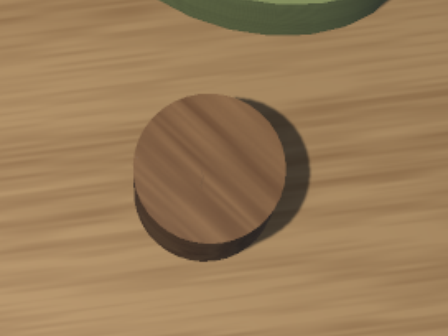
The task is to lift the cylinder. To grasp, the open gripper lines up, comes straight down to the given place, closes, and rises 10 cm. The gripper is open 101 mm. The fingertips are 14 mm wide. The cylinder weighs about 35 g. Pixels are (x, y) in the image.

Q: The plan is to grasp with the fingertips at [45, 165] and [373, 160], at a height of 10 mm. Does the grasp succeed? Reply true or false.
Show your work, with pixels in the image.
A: Way in: clear.
The fingers overlap it by 28 mm from their tips.
Width at the pads: 43 mm
Once gripped, the pads press on it head-on.
Weight: about 35 g
Center of mass: [206, 180], 7 mm horizontally from the middle of where it's gripped
The pads can hold that.
Answer: true
